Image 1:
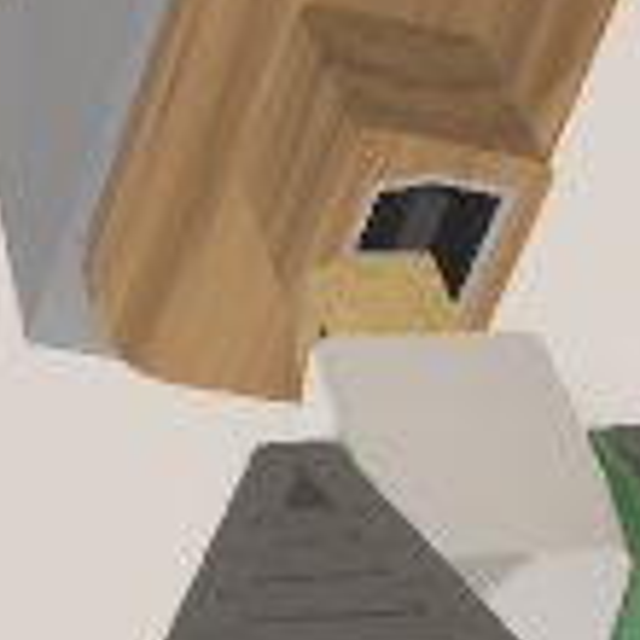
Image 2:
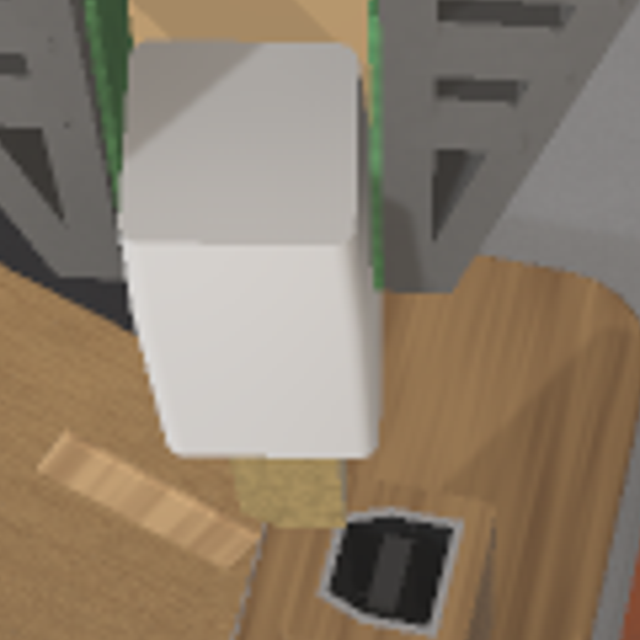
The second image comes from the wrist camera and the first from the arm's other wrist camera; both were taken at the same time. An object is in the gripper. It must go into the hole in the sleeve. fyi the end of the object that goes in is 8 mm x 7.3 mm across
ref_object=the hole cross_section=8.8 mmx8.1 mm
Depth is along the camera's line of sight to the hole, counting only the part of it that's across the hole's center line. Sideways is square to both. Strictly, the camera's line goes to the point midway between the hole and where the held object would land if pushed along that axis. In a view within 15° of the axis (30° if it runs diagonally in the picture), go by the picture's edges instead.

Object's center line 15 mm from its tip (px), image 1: [421, 468]
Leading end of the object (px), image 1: [359, 307]
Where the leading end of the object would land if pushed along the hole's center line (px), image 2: [306, 551]
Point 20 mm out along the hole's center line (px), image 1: [506, 442]
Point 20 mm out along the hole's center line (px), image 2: [375, 391]
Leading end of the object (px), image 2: [295, 481]
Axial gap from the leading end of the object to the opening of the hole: 8.7 mm
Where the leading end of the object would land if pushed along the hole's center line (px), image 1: [327, 226]
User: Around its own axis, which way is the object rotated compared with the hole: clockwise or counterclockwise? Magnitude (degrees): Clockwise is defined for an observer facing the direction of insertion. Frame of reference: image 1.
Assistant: Counterclockwise, 12 degrees
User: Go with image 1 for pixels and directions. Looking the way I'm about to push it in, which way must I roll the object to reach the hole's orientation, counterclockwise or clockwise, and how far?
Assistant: Clockwise, 12°.
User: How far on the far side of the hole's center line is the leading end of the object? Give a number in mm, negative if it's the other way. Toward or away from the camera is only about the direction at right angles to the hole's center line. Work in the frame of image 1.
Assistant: -4.0
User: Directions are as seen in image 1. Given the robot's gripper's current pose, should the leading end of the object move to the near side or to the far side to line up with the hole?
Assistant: Far side
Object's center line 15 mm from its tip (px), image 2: [271, 333]
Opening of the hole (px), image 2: [389, 567]
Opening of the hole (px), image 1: [420, 243]
